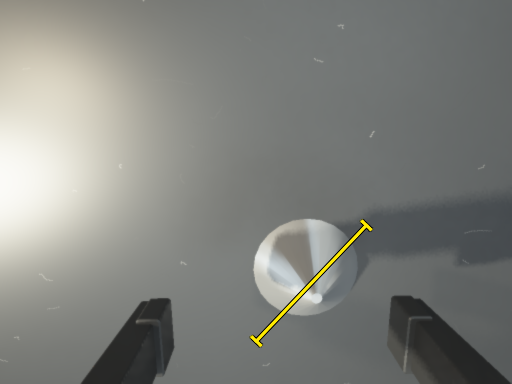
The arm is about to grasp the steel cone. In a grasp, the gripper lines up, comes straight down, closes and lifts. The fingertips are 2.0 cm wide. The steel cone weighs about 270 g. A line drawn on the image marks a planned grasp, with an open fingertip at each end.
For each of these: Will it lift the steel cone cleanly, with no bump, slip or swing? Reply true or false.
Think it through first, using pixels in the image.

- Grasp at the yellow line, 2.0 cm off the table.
Open fingertips: (256, 341) and (366, 225)
Way in: clear.
The fingers overlap it by 1.2 cm from their tips.
They meet a corner or a slope.
That's too steep for friction to hold.
Answer: false
